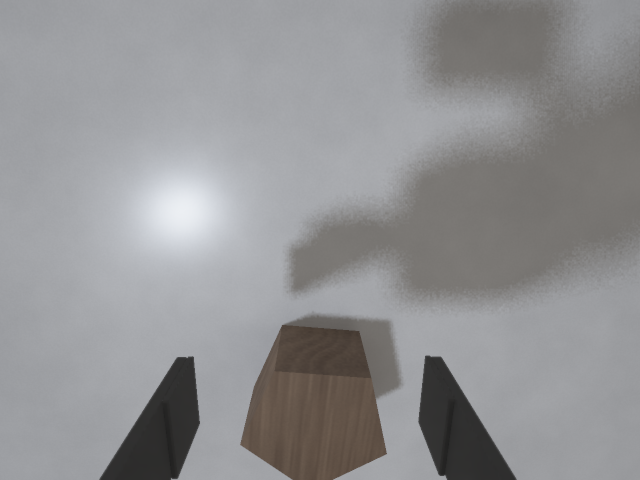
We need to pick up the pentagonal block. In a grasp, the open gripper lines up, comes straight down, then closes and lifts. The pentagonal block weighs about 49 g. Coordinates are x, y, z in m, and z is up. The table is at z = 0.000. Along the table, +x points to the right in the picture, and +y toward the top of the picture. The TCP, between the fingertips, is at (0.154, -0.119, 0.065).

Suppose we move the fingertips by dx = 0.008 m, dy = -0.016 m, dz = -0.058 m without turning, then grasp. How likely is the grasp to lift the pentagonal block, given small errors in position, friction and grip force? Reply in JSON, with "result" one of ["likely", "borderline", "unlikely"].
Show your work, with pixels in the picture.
Open fingertips: (258, 333) and (396, 332)
Their height above the table: 0.007 m
Way in: clear.
The fingers overlap it by 0.028 m from their tips.
Width at the pads: 0.042 m
Once gripped, the pads press on it about 20° from head-on.
Weight: about 49 g
Center of mass: (316, 398), 0.023 m horizontally from the middle of where it's gripped
The pads can hold that.
Answer: {"result": "likely"}

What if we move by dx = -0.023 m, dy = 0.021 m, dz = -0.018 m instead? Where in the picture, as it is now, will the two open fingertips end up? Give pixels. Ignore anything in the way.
(135, 295) and (337, 295)

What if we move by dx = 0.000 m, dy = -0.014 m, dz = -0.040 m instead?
(231, 351) and (388, 351)
